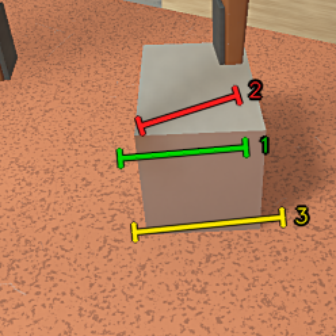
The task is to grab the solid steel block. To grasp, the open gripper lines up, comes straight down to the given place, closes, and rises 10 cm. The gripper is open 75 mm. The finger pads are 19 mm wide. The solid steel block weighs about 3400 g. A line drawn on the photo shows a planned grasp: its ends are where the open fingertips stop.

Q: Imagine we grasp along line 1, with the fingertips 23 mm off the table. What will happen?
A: A finger hits the solid steel block on the way in.
